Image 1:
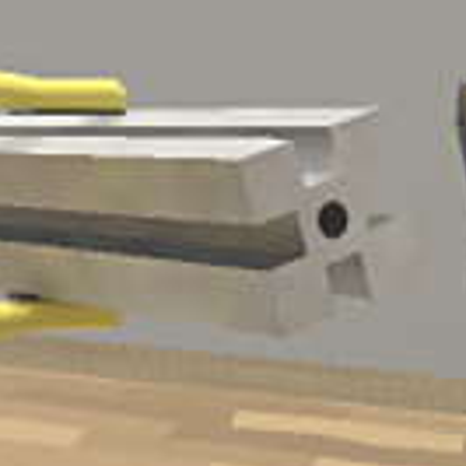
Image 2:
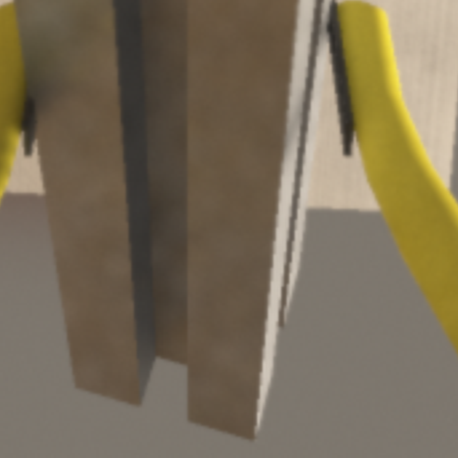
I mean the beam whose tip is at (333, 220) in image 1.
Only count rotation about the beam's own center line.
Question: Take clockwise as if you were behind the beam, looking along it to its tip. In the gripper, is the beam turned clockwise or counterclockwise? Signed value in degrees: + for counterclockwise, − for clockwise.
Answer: -16

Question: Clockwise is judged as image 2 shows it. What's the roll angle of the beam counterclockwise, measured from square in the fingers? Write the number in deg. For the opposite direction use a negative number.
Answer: -16

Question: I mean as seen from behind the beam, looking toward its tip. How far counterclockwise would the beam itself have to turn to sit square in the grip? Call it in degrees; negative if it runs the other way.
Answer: +16
